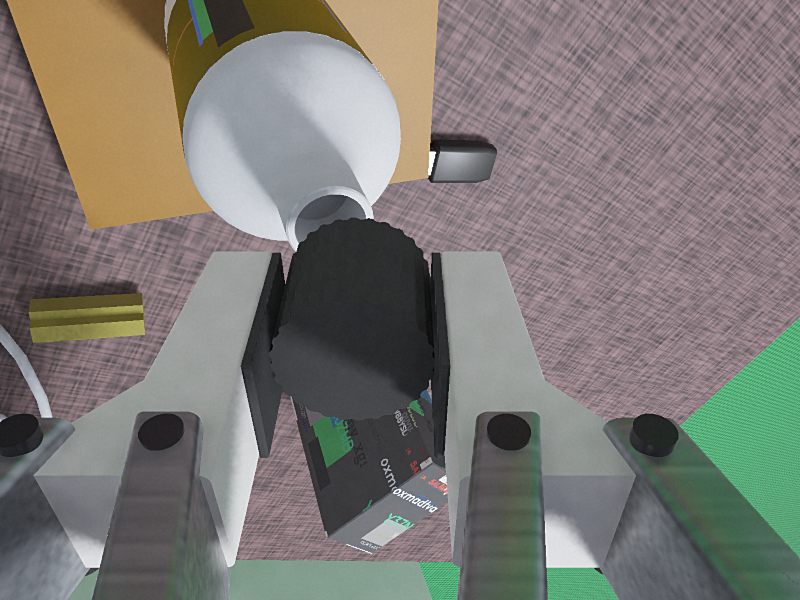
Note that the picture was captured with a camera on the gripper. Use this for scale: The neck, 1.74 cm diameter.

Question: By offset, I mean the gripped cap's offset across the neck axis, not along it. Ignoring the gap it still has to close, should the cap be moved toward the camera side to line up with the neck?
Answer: No
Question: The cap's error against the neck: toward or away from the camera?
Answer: Toward
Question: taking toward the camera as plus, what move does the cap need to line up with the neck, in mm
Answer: -4 mm
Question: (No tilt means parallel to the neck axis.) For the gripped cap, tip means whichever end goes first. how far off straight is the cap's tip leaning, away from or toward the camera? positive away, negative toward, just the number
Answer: +9°
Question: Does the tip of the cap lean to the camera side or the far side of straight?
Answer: It leans to the far side, by 9°.
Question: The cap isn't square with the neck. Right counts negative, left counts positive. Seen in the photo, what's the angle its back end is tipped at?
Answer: 16°
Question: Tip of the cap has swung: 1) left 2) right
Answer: 2
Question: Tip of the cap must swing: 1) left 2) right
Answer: 1
